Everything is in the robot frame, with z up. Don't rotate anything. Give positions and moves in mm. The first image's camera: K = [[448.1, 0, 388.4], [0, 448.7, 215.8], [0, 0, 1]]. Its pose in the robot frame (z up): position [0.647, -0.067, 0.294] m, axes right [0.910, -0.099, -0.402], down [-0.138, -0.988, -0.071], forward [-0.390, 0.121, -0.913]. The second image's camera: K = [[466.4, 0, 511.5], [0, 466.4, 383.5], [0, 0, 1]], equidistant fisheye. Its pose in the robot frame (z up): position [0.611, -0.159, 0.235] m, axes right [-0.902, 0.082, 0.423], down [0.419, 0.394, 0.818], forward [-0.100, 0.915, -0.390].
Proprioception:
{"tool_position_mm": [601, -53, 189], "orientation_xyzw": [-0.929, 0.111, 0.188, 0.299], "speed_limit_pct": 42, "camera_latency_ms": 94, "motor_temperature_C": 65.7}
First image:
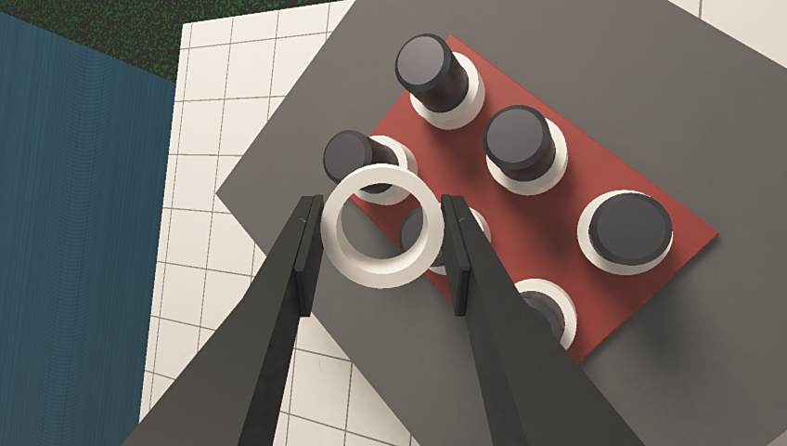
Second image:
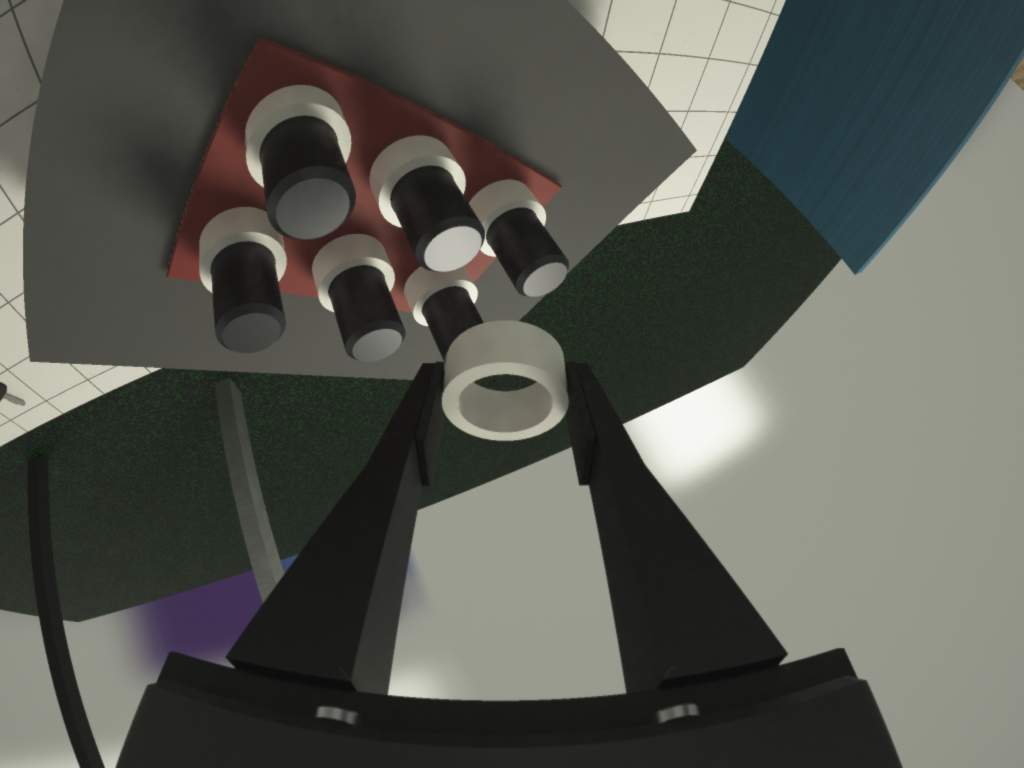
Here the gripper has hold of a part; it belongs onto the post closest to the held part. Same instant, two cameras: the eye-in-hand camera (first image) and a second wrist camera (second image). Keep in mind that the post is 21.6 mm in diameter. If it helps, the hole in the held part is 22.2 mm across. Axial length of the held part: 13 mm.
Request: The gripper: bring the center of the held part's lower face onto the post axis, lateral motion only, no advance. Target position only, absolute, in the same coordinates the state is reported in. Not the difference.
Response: [599, -56, 189]
